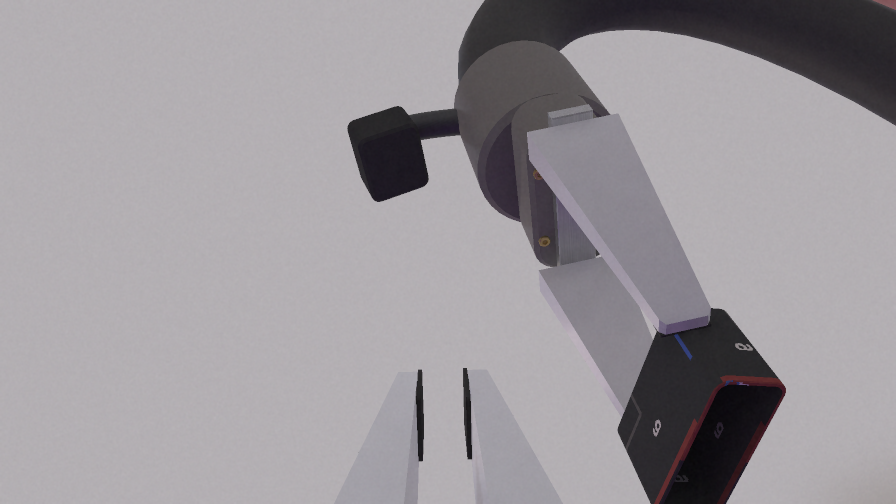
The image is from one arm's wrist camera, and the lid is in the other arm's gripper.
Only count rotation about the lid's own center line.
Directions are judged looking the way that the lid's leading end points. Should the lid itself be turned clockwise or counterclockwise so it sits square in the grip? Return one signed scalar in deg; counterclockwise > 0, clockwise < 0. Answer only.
-19
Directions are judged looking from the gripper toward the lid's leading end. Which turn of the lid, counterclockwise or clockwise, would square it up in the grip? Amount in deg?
clockwise, 19°
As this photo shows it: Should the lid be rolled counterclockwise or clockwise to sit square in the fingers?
counterclockwise
